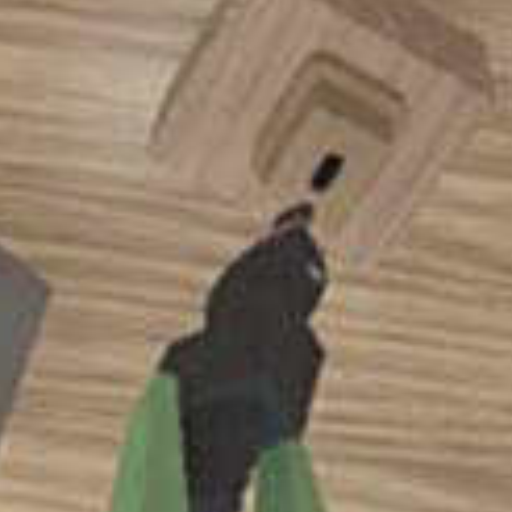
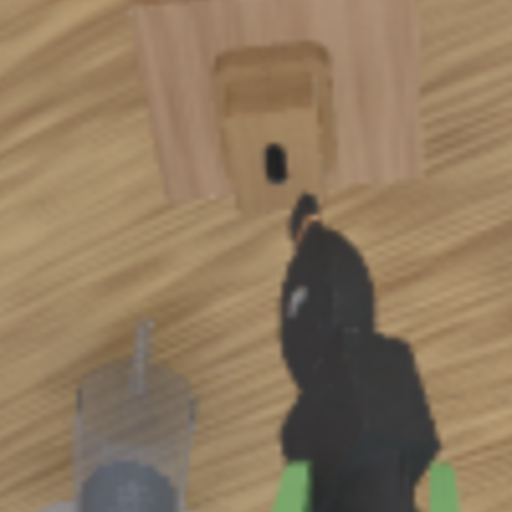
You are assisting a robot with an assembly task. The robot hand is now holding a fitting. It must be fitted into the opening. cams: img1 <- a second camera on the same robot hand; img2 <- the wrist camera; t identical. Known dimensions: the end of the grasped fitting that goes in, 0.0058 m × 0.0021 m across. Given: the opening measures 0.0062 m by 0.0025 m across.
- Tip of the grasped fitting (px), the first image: (296, 210)
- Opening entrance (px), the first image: (326, 172)
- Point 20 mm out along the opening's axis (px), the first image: (322, 245)
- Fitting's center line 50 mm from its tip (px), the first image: (213, 436)
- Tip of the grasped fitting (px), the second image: (300, 206)
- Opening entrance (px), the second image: (275, 164)
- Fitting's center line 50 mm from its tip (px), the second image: (370, 505)
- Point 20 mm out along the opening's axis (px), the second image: (275, 258)
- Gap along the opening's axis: 12.0 mm
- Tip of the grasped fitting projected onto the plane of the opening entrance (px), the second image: (299, 153)
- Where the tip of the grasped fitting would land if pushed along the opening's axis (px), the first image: (299, 169)
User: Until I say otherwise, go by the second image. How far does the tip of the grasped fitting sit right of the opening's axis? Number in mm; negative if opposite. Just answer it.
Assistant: 3.2
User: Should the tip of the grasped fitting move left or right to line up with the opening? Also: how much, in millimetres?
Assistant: Left, 3.2 mm
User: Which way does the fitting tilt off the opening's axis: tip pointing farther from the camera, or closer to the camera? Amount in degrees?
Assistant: Farther, 2°
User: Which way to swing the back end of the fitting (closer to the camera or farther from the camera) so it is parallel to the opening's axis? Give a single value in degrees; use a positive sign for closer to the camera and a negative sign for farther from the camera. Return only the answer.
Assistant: -2
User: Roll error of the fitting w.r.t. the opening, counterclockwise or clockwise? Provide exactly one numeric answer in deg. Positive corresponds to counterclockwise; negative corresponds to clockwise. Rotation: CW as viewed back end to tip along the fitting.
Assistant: -30
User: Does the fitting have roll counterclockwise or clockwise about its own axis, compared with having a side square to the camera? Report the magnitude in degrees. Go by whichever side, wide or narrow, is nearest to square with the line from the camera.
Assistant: Unclear from this view: somewhere between 63° clockwise and 29° clockwise. A closer look or another angle would help.
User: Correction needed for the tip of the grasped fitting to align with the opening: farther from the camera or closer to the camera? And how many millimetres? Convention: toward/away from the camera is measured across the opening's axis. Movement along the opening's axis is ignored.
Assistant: Farther, 1.7 mm
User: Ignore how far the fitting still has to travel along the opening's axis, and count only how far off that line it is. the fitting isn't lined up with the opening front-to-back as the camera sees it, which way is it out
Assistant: forward, toward the camera
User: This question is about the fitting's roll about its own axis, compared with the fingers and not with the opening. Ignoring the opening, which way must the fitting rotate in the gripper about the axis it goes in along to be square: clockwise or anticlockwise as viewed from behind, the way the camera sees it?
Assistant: anticlockwise
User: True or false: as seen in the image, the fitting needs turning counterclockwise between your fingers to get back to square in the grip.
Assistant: True
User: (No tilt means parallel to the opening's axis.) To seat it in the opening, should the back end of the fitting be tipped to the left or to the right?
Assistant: left
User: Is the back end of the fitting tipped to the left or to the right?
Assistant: right
